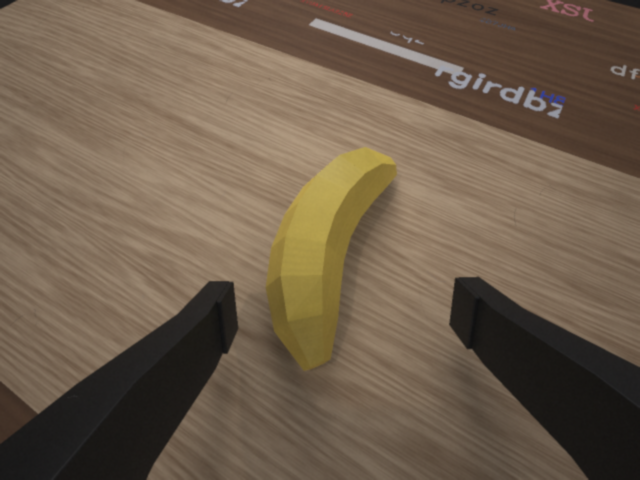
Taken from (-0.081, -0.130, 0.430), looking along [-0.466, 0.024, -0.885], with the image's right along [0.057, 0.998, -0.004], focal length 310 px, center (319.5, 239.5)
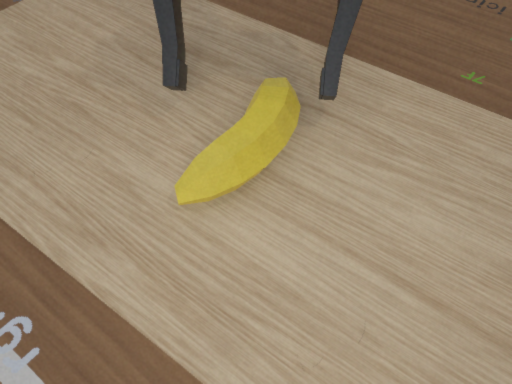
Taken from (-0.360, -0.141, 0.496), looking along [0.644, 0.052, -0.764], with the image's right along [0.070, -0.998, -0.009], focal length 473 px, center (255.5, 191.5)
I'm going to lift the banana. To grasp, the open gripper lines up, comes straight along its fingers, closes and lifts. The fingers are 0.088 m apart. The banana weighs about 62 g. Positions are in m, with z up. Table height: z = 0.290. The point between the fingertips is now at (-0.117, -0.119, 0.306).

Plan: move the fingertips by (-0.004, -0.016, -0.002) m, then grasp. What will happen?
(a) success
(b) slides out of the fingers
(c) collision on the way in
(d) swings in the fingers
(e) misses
a

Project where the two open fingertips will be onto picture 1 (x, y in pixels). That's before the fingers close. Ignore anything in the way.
(201, 299) and (410, 296)

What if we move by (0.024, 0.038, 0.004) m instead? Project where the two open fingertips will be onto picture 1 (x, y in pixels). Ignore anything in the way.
(334, 360) and (575, 356)
